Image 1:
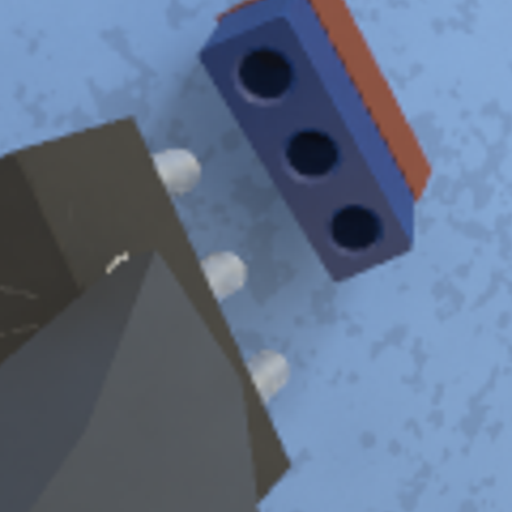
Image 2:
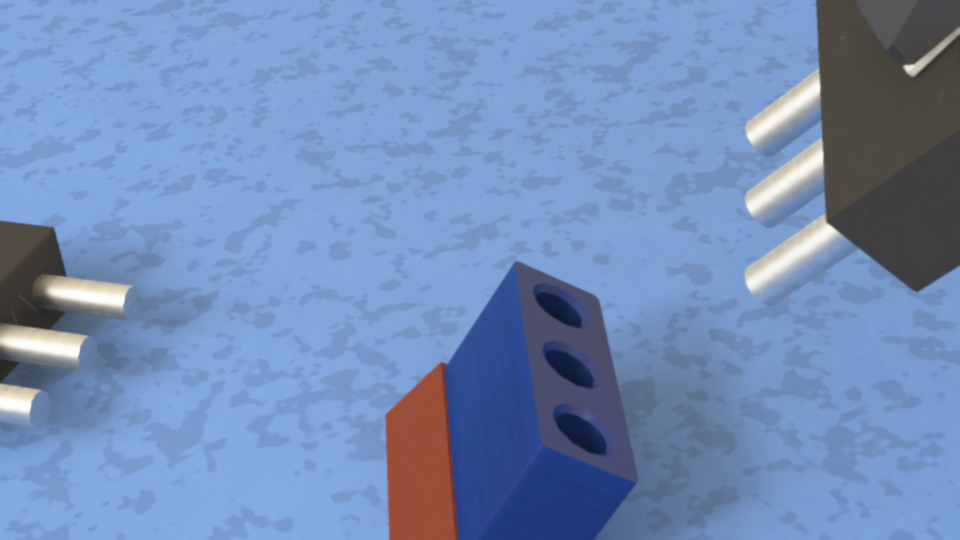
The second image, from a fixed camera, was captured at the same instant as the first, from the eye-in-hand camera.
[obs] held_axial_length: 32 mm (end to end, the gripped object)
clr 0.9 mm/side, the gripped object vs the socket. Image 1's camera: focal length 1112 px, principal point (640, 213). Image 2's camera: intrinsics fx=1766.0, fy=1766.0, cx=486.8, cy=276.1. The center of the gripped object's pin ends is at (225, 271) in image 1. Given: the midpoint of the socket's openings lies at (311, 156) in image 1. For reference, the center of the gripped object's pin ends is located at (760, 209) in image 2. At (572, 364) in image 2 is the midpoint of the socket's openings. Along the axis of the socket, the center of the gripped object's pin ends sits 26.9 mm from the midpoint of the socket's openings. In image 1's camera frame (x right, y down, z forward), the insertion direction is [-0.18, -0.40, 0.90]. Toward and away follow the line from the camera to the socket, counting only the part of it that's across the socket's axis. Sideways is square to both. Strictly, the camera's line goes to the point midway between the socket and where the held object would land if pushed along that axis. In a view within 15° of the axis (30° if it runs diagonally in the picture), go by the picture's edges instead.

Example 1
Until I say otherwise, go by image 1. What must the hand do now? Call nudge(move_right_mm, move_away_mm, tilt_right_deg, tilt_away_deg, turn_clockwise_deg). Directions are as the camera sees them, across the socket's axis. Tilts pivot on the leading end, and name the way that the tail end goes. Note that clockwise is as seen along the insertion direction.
nudge(5.6, -5.3, 18, 4, -2)
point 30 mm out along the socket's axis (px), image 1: (286, 255)
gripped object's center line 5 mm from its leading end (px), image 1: (203, 285)
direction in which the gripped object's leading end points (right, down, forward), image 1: [0.09, -0.24, 0.97]
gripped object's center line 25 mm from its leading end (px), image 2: (943, 78)
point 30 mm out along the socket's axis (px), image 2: (717, 158)
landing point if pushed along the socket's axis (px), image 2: (629, 388)
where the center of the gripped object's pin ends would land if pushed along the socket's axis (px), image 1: (257, 180)
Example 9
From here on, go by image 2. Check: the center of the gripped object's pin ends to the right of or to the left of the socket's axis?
right
